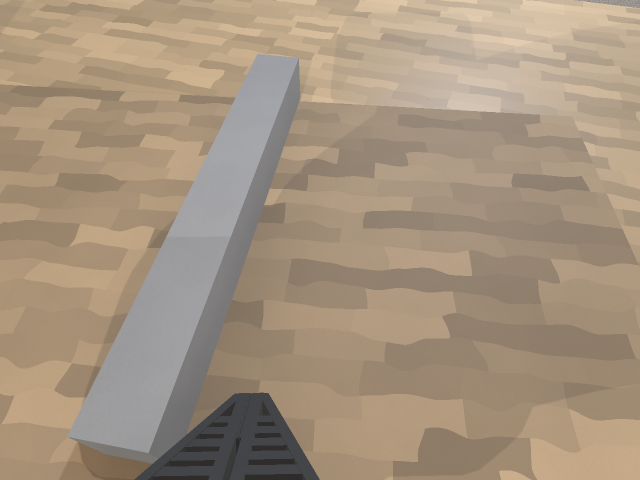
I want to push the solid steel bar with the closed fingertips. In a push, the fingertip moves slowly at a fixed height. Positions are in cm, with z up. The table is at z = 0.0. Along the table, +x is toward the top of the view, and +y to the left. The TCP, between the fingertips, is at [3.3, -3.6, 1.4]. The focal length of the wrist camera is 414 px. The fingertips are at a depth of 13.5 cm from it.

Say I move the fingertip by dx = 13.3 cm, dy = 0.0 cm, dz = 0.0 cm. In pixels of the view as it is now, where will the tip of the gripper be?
[277, 144]

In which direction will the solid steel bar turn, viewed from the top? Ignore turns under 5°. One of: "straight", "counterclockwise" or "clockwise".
straight
